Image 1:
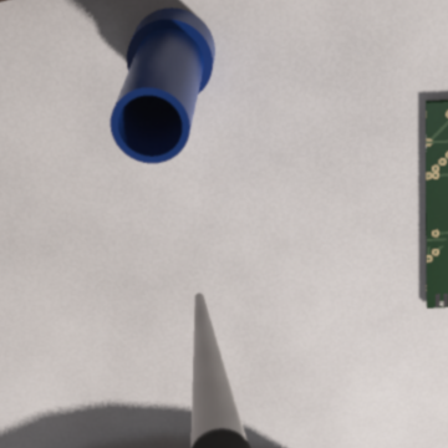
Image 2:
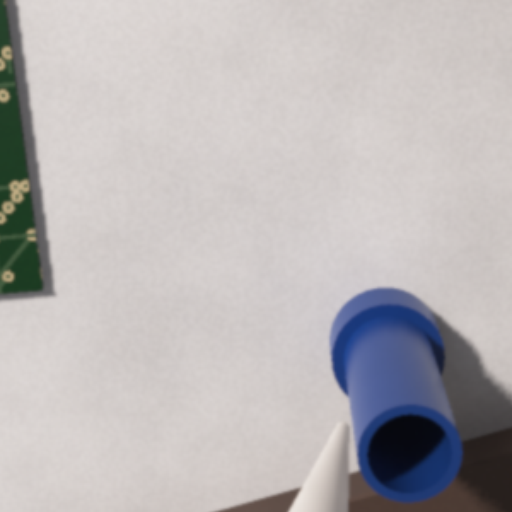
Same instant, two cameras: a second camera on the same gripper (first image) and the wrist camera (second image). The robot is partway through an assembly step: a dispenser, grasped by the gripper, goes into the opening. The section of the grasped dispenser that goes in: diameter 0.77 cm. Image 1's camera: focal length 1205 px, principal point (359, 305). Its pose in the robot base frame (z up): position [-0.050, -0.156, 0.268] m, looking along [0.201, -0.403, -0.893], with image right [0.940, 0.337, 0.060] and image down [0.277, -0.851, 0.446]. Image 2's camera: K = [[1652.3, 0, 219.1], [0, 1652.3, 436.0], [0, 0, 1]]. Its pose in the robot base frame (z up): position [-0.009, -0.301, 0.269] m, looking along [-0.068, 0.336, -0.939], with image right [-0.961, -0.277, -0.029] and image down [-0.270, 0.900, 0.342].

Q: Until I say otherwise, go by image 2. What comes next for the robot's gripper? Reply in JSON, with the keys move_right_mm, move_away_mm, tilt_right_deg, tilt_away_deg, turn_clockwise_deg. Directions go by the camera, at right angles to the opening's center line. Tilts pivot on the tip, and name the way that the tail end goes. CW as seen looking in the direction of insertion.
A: {"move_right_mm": 7.6, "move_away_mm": 18.5, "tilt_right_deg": 6, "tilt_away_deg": 3, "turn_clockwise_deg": 0}
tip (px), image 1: (199, 297)
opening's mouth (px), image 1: (150, 126)
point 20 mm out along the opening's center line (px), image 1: (138, 163)
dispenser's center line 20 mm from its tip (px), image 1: (207, 361)
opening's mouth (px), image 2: (409, 454)
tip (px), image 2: (342, 428)
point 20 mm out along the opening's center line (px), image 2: (422, 509)
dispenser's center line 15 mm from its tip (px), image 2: (331, 470)
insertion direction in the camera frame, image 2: [0.03, -0.34, 0.94]
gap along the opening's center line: 36.2 mm
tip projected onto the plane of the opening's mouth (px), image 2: (331, 337)
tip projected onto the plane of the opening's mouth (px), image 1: (210, 213)
